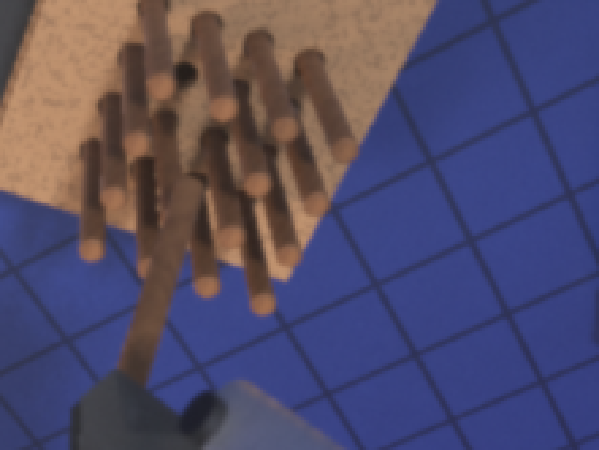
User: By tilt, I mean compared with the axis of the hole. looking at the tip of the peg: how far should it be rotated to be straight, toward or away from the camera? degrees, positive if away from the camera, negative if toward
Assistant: +10°
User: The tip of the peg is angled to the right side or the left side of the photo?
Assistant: It is angled to the right side.
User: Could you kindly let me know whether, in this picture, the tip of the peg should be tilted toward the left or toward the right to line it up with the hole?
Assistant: The tip should be tilted toward the left.
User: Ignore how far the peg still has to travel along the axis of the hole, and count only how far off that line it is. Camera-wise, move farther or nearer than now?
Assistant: Farther
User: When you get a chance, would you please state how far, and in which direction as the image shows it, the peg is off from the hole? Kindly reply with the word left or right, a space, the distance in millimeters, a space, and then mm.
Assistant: left 2 mm
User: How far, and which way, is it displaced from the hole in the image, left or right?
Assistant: 2 mm left
